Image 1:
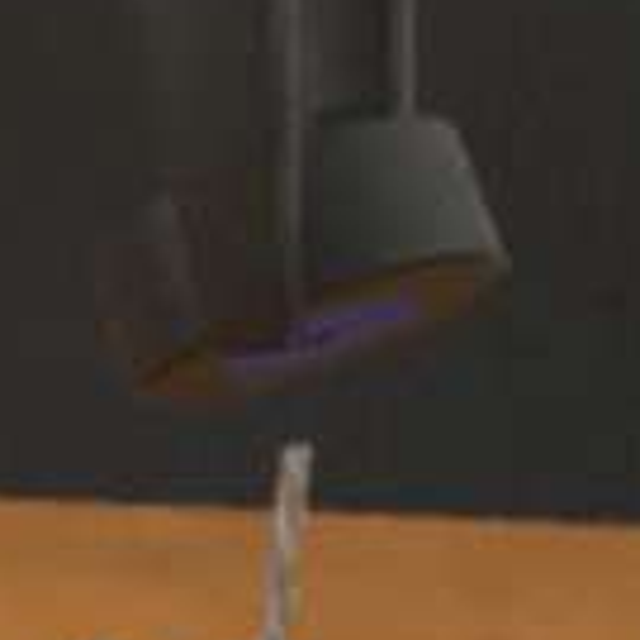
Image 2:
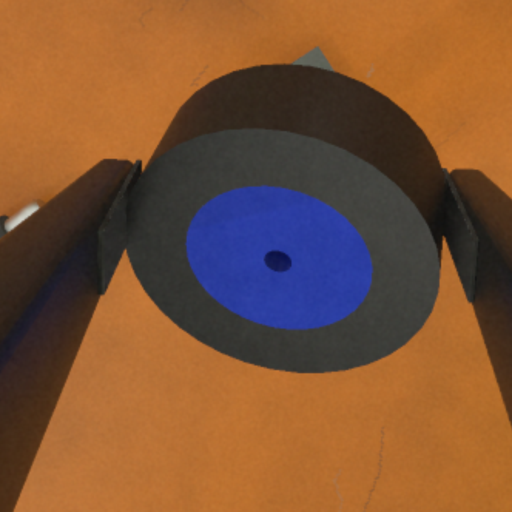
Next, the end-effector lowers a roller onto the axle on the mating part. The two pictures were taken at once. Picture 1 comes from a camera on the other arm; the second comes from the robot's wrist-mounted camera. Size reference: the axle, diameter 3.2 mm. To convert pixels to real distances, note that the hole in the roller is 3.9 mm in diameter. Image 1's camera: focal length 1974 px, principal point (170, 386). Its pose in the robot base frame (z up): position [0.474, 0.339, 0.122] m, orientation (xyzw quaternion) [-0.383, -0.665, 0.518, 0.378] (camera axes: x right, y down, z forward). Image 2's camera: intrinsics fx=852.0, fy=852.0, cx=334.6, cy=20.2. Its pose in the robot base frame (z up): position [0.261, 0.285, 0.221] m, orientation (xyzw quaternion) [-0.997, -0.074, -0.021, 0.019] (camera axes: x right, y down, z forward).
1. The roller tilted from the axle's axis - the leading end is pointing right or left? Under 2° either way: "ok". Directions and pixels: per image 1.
right

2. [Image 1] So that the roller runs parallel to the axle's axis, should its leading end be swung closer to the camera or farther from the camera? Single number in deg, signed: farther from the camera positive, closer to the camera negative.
+20

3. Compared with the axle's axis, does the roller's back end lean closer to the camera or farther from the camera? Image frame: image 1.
farther

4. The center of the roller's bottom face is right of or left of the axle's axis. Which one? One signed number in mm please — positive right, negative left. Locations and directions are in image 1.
+1.3
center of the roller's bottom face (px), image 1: (322, 337)
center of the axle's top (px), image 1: (297, 445)
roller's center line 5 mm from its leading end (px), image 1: (306, 296)
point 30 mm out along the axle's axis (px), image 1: (329, 182)
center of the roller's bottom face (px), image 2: (301, 184)
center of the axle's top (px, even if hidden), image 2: (300, 181)
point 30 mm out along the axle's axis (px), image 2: (300, 215)
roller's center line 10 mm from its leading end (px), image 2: (287, 229)
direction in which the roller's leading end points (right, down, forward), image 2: [0.17, -0.47, 0.87]
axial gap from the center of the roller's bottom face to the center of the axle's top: 12.7 mm
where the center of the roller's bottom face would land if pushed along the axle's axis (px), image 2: (301, 172)
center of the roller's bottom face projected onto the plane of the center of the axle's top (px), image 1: (309, 447)
